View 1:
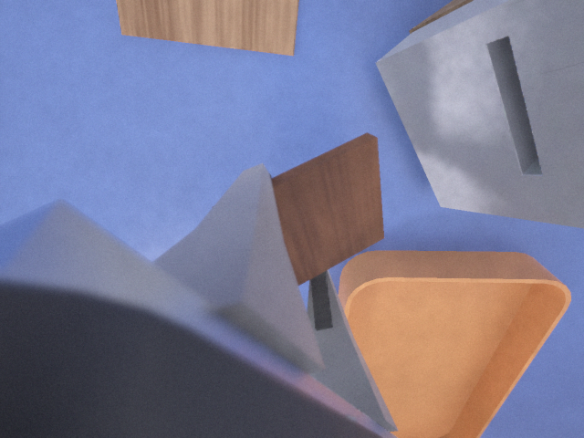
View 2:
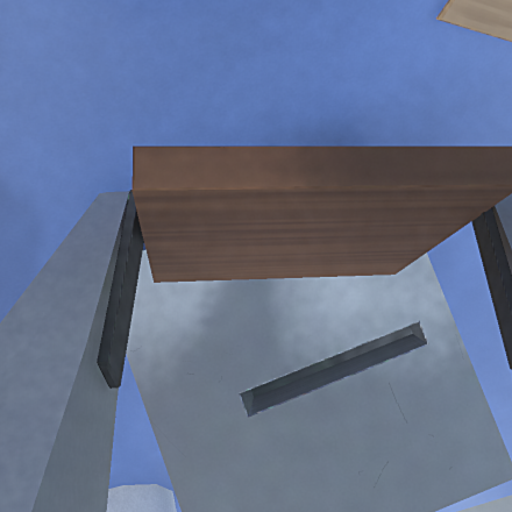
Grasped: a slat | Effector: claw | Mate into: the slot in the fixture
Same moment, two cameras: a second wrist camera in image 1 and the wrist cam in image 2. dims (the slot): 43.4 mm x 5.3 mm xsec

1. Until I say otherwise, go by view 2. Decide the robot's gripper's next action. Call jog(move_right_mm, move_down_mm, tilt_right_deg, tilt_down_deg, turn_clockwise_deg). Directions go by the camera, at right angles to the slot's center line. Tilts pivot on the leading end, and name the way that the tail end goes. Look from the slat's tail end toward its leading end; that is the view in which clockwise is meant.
jog(11.9, 23.6, -9, 13, -19)

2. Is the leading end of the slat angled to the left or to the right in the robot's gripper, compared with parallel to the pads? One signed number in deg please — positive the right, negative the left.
-10
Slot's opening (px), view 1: [516, 115]
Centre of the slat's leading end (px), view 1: [377, 191]
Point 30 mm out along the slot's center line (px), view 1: [453, 181]
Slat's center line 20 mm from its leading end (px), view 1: [327, 217]
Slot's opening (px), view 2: [334, 368]
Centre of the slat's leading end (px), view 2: [277, 265]
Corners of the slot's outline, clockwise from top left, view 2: [239, 393], [418, 321], [427, 344], [248, 416]
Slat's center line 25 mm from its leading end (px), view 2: [298, 228]
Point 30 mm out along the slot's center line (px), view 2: [343, 395]
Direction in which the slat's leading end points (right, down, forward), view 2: [-0.16, 0.33, 0.93]
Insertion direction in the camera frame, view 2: [-0.01, 0.12, 0.99]
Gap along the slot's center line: 35 mm
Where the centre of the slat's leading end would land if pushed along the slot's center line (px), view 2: [281, 262]
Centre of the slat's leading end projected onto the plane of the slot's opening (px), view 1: [438, 132]

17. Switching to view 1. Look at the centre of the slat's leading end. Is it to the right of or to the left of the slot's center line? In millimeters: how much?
14 mm left

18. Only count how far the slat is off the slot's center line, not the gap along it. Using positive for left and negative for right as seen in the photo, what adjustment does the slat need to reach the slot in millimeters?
-14 mm
